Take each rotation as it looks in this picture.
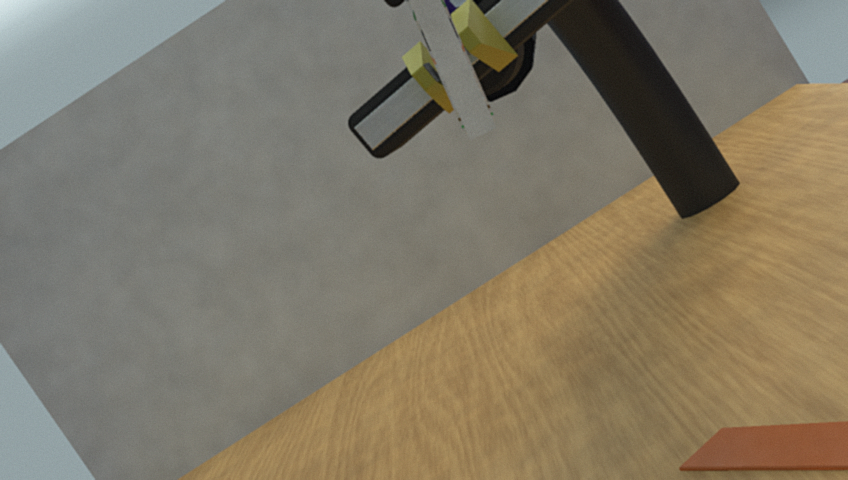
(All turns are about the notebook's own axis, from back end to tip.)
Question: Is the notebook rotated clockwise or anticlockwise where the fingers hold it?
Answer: clockwise
